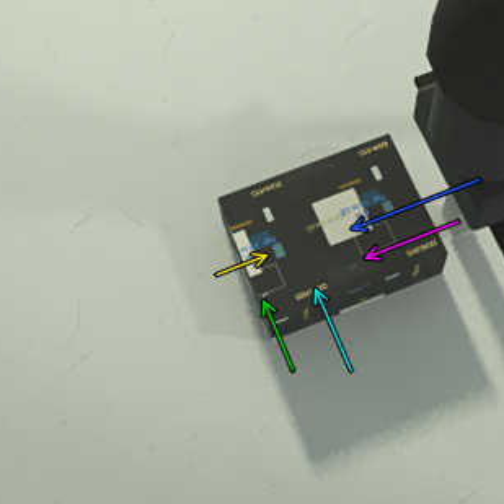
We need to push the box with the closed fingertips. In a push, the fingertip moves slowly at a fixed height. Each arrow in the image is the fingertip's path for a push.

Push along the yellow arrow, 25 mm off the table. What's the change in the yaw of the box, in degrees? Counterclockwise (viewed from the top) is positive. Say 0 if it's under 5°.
0
